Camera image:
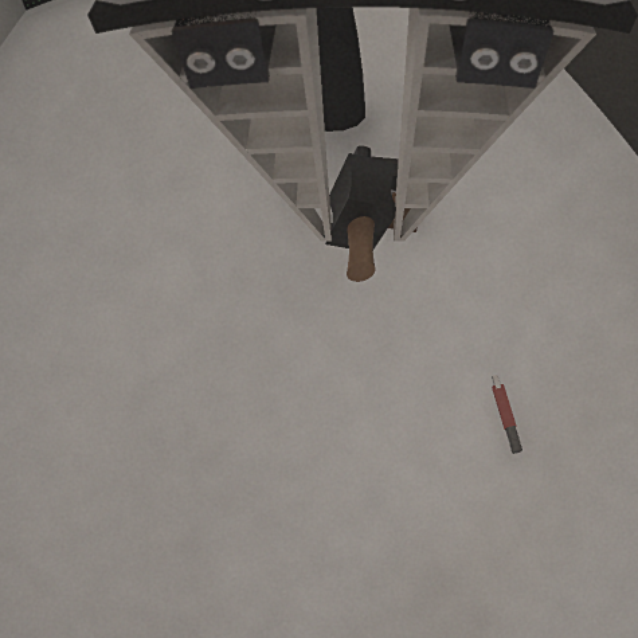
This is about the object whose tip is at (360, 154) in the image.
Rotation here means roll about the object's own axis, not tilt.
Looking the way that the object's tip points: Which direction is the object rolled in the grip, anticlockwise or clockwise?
Clockwise
